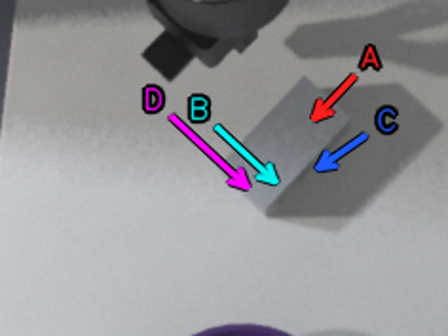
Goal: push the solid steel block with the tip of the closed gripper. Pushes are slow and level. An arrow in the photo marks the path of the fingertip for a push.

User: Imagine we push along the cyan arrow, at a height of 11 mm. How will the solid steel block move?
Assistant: It slides, and turns counterclockwise by about 40° (seen from above).
